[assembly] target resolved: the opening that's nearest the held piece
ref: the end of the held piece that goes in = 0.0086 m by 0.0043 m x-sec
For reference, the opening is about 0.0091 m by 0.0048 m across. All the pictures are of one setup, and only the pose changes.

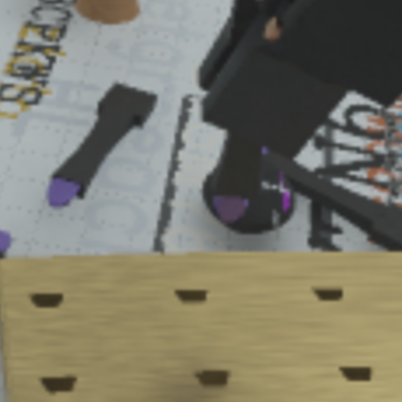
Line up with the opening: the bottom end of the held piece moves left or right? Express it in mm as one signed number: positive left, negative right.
+5.1
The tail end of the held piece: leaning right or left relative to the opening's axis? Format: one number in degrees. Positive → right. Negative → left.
0
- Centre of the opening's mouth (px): (192,296)

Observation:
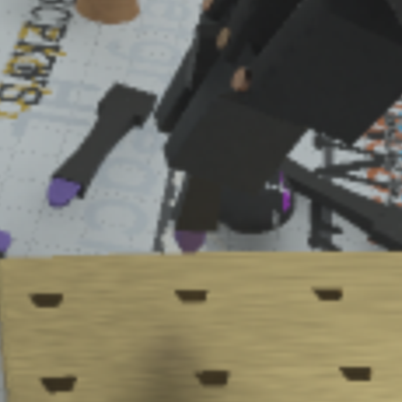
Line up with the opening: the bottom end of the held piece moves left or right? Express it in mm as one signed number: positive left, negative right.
-3.1
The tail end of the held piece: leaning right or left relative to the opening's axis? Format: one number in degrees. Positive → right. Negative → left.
+1
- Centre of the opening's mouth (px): (192,296)
